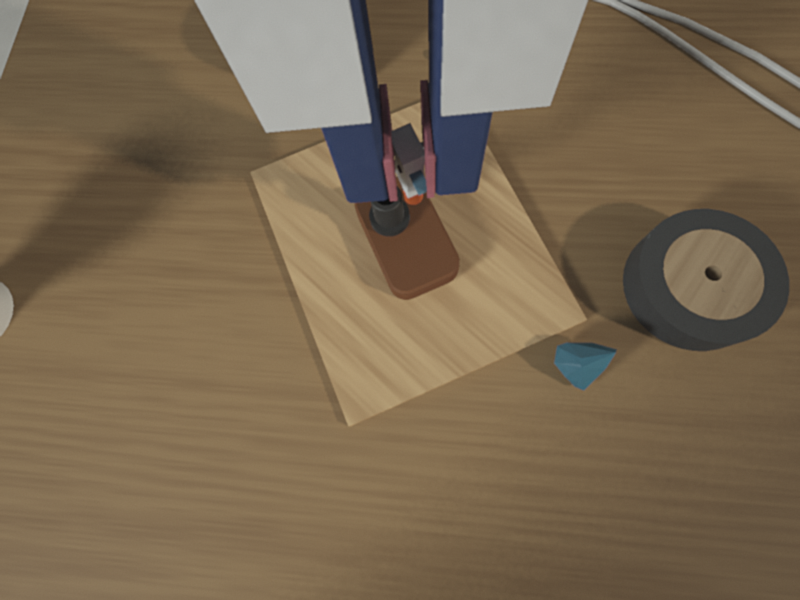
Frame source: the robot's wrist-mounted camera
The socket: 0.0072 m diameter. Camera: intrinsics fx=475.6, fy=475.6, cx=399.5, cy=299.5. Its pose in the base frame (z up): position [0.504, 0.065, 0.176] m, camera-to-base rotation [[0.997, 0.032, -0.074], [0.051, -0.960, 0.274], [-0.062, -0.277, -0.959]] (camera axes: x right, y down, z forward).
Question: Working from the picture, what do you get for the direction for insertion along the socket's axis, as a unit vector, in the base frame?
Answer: [0.00, 0.00, -1.00]
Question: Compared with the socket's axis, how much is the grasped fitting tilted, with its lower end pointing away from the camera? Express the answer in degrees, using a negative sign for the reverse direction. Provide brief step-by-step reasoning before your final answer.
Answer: If it were straight, the grasped fitting would be seen about 28° from end-on
It's seen about 25° from end-on
Its top leans 28 - 25 = 3° closer to the camera, so its lower end points farther from the camera
Answer: 3
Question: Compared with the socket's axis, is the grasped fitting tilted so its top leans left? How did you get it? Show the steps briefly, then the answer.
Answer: Lower end at [413, 196]
30 mm back along its center line: [407, 150]
If it were straight, that would be at [409, 144]
The difference has a component of 3.2 px left
At about 3.6 px/mm, that's 3.2 / 3.6 = 0.9 mm
Its top leans asin(0.9 / 30) = 2° that way, so its lower end points right
Answer: yes
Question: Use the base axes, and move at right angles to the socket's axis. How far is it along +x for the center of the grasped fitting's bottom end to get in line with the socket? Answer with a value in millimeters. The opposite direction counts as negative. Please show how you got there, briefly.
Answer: Move right ≈ -9.4 mm, along [0.99, 0.17, 0.00]
Move farther from the camera ≈ 2.1 mm, along [-0.17, 0.99, 0.00]
x: -9.4 × 0.99 + 2.1 × -0.17 = -9.7 mm
Answer: -9.7
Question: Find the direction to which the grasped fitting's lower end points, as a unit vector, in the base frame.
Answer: [0.02, 0.07, -1.00]
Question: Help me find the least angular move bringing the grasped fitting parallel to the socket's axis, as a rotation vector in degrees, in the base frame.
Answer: [-4, 1, 0]
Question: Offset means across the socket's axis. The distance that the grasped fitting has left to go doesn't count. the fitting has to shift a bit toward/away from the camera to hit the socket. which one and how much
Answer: away, 2.1 mm
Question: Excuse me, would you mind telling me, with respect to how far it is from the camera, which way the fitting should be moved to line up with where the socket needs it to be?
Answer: Farther from the camera
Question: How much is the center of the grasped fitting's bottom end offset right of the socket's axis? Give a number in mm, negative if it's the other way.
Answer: 9.4
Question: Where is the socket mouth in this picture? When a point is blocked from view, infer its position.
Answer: [385, 196]
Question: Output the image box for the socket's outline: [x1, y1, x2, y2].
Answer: [375, 186, 396, 205]
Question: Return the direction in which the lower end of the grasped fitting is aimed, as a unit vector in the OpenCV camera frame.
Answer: [0.08, 0.21, 0.97]
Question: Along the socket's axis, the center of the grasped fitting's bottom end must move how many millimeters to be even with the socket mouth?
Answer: 1.1 mm
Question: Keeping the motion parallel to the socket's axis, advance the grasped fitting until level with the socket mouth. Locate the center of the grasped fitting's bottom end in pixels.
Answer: [413, 197]
